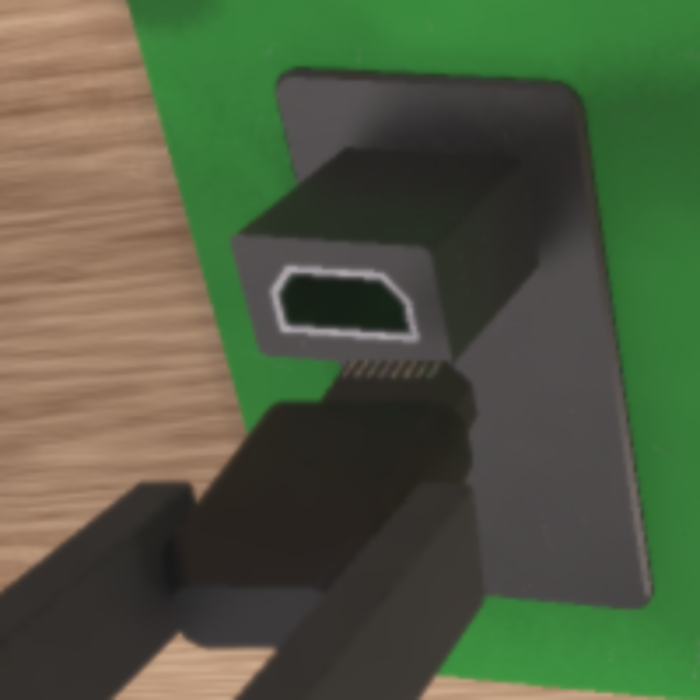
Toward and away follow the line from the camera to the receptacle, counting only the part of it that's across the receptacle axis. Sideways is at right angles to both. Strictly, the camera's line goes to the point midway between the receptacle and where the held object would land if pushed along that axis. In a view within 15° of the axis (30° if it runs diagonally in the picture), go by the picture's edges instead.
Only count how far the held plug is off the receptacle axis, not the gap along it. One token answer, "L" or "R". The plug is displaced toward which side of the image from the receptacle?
R
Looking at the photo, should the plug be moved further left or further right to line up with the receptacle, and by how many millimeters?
Further left, 11 mm
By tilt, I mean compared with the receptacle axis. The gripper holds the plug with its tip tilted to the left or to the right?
The tip is tilted to the left.
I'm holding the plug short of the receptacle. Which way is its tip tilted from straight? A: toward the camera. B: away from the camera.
B
